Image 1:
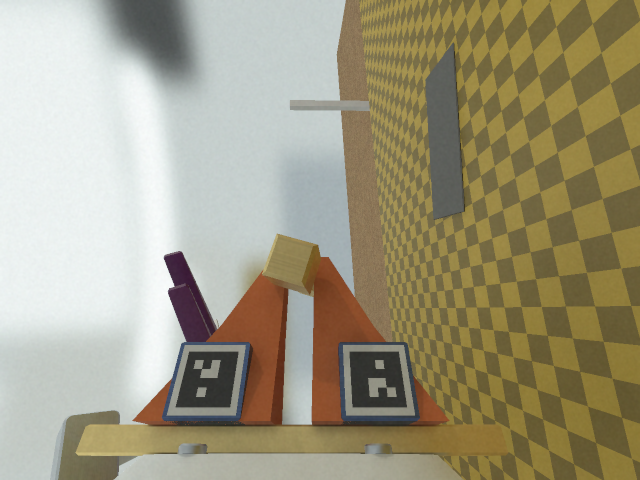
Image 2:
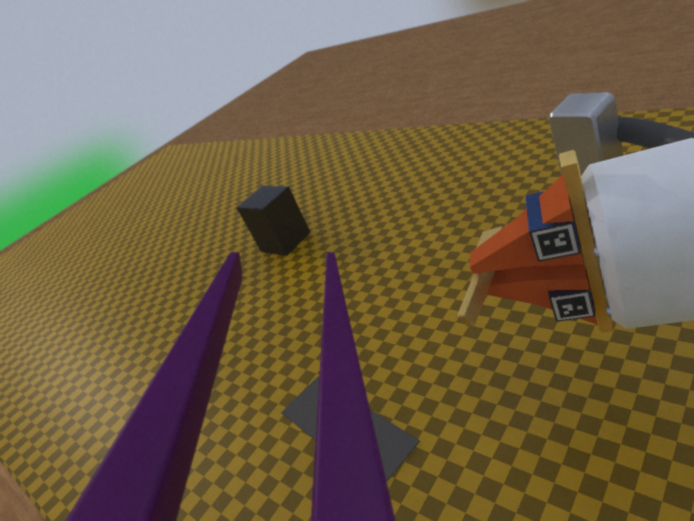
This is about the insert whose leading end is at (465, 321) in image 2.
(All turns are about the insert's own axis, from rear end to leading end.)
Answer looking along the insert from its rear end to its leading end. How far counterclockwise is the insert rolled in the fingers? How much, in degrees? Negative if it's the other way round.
-17
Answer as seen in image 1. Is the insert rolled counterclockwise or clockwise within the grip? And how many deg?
Clockwise, 17°
